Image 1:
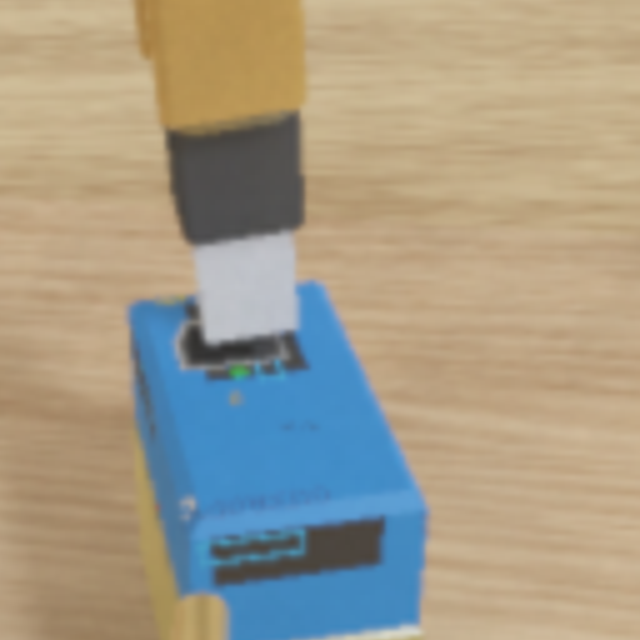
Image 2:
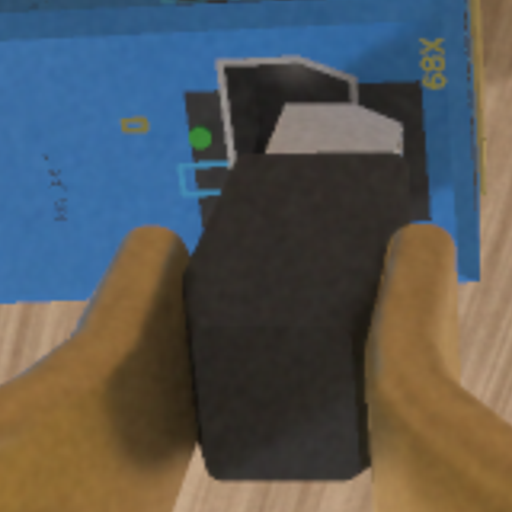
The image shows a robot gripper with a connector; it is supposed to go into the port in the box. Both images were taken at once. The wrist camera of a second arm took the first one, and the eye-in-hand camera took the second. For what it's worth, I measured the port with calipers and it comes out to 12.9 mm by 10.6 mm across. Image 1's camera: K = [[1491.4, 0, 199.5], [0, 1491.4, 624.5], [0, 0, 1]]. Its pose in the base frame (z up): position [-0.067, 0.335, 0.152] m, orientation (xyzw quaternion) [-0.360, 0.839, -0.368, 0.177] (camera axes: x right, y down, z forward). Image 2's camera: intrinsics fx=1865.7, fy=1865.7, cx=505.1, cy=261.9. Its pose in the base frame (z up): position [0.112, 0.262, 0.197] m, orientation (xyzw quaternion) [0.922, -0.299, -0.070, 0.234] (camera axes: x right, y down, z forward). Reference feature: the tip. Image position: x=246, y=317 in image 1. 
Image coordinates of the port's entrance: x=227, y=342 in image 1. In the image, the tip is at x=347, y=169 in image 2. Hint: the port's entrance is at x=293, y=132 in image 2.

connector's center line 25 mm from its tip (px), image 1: x=232, y=144
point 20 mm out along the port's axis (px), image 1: x=224, y=201
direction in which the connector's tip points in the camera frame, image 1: [0.09, 0.71, 0.70]
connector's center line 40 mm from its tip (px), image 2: x=282, y=386
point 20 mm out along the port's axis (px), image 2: x=270, y=238
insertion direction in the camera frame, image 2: [-0.01, -0.47, 0.88]
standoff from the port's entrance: 0.0007 m
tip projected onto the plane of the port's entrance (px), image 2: x=348, y=165
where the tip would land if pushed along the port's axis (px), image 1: x=246, y=322
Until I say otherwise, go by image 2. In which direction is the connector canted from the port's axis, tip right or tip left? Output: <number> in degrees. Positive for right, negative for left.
+3
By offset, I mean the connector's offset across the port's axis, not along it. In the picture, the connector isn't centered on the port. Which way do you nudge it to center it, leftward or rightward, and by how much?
Leftward, 5.2 mm
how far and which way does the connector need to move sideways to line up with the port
5.2 mm left
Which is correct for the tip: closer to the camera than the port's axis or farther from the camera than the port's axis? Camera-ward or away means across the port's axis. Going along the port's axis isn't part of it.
farther
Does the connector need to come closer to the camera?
Yes.
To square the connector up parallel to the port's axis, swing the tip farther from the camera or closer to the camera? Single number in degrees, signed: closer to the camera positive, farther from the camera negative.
+3
